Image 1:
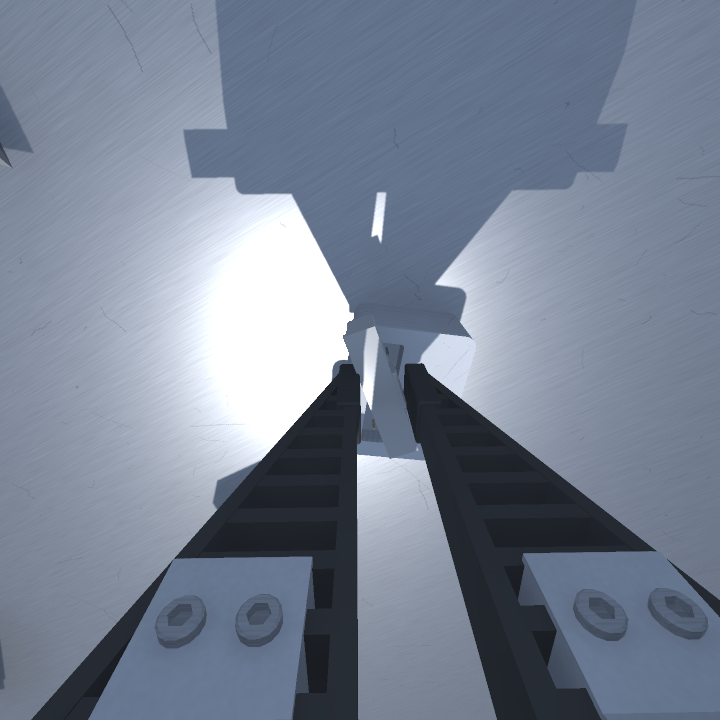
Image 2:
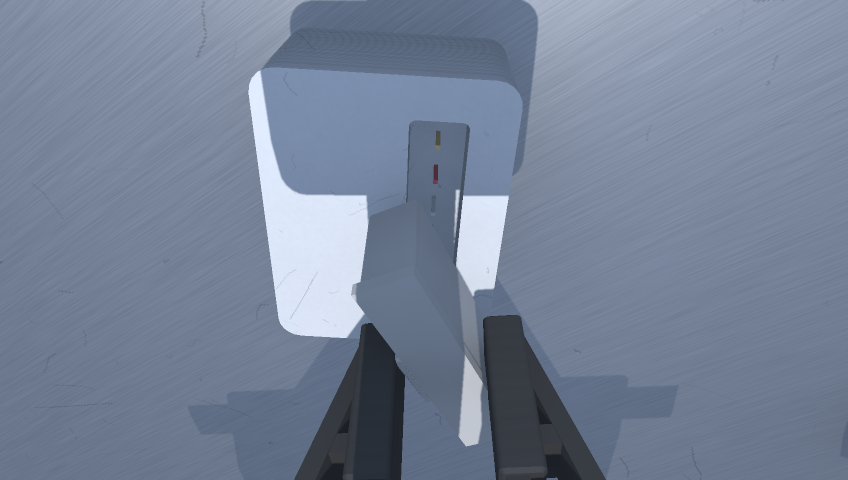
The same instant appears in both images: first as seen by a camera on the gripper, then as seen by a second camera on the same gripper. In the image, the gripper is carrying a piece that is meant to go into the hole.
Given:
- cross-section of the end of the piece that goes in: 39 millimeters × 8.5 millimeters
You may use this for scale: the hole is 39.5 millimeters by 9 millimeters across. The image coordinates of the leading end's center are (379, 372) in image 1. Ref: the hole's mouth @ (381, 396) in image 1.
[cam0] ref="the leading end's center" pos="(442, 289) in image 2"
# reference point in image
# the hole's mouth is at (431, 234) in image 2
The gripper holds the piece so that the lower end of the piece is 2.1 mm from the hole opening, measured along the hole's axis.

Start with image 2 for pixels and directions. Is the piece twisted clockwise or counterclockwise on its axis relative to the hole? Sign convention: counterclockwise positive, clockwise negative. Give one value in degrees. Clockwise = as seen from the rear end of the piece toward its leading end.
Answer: +27.1
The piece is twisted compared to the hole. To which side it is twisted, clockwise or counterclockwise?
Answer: Counterclockwise
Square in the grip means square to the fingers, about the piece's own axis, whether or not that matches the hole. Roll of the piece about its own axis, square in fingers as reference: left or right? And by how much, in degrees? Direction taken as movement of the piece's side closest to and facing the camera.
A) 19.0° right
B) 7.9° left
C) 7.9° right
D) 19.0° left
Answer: D
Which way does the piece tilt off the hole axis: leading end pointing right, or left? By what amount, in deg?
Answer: Left, 1.3°
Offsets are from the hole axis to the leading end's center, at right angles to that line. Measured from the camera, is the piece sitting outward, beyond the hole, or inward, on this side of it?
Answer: Outward
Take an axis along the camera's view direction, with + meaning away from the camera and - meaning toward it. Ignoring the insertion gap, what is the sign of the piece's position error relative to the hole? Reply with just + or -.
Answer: +
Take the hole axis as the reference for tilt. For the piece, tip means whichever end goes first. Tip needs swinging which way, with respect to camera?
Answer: Away from the camera.
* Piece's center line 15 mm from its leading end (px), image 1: (382, 392)
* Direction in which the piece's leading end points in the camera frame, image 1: [-0.01, -0.35, 0.93]
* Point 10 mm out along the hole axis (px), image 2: (430, 270)
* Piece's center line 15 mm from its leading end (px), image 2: (443, 359)
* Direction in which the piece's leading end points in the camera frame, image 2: [0.01, -0.64, 0.77]
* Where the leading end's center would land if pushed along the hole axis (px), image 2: (442, 282)
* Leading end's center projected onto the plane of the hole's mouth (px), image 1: (378, 369)
